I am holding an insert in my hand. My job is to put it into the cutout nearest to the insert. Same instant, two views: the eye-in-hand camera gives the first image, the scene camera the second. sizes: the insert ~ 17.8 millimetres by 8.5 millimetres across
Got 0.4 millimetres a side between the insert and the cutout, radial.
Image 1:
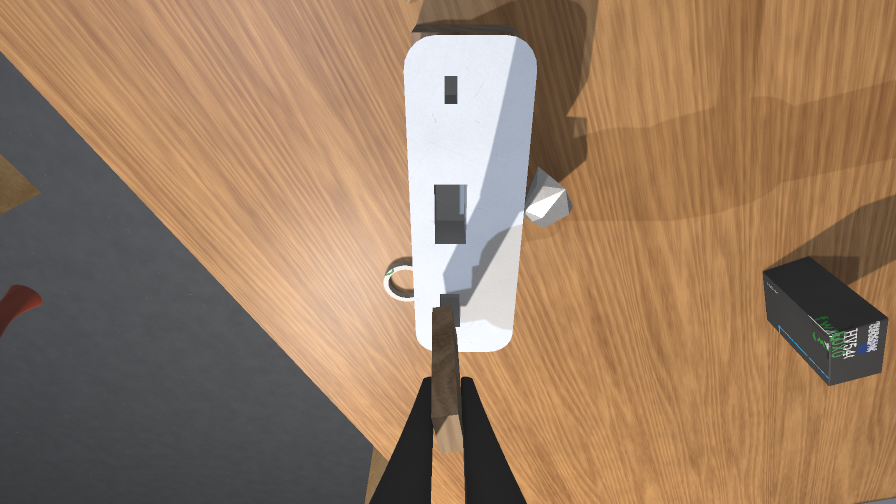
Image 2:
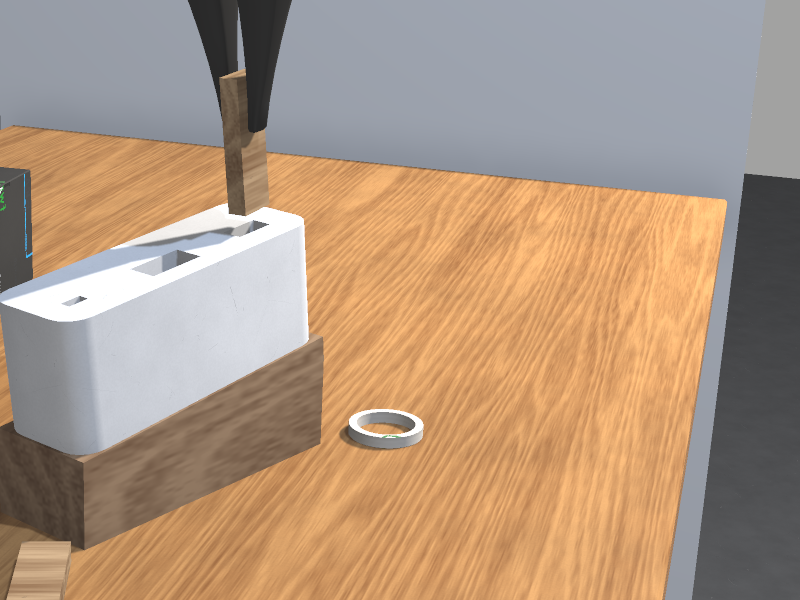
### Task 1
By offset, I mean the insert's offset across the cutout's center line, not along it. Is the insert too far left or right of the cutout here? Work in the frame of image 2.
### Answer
right
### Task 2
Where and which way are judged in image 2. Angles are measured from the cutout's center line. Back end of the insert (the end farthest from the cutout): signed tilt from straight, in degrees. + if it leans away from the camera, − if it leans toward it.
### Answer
2°
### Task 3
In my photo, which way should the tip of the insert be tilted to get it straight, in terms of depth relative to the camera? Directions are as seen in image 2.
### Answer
Away from the camera
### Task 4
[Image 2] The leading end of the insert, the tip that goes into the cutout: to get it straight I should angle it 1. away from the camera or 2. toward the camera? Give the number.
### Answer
1
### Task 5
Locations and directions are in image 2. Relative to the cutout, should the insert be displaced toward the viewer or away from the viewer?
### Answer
Away from the viewer
